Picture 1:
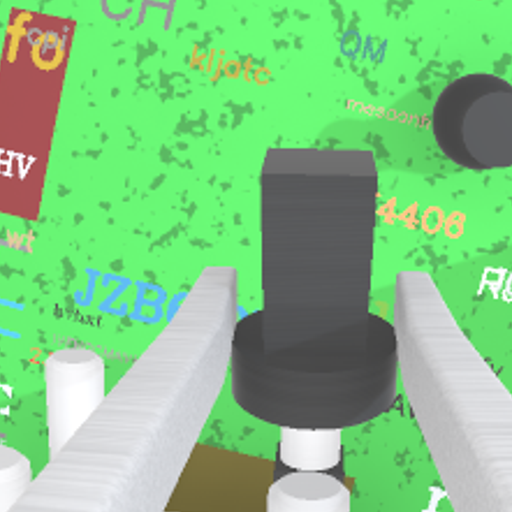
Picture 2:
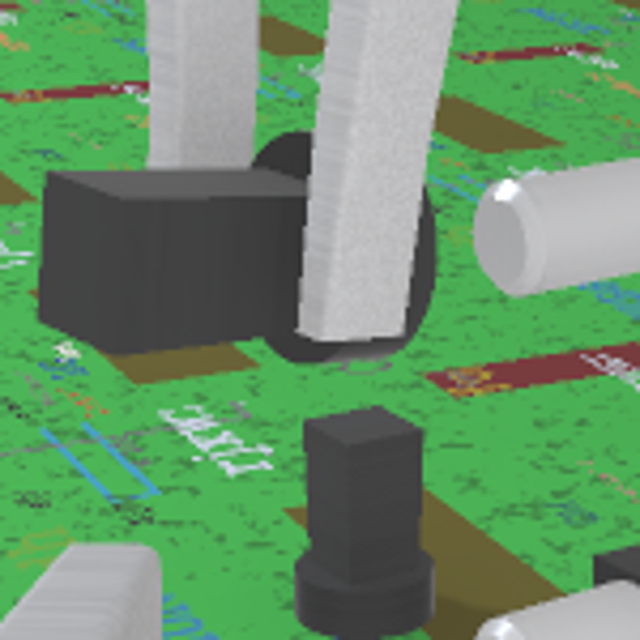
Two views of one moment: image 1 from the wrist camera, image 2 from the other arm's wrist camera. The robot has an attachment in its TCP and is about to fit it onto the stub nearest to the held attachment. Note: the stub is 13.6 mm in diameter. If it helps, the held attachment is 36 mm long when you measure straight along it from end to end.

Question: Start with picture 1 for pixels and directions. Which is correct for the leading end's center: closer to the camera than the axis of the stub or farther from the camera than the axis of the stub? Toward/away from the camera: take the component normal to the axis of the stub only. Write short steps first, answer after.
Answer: Picture 1: leading end at (313,389), stub at (309,485)
Picture 2: leading end at (369,244), stub at (499,241)
Let g be the gap along the axis, d the offset away from picture 1's camera, and s the offset to the right in picture 1
s ≈ -0.1 mm
In picture 1 it looks 14.9 mm out along the axis: 0.89 g + 0.46 d = 14.9
In picture 2 it looks -2.3 mm across the axis (down is positive): 0.95 d - 0.33 s = -2.3
Solving: g = 18.0 mm, d = -2.5 mm
So: Closer
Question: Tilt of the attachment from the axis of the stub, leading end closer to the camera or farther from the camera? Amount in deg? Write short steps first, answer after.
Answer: If it were straight, the attachment would be seen about 69° from end-on
It's seen about 62° from end-on
Its rear end leans 69 - 62 = 7° closer to the camera, so its leading end points farther from the camera
So: Farther, 7 degrees
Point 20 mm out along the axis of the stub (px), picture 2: (354,268)
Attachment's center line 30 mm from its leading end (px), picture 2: (133,258)
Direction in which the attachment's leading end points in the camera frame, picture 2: [0.75, -0.07, 0.66]
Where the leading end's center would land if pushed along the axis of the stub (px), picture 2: (500,220)
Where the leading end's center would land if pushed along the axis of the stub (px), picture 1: (308,492)
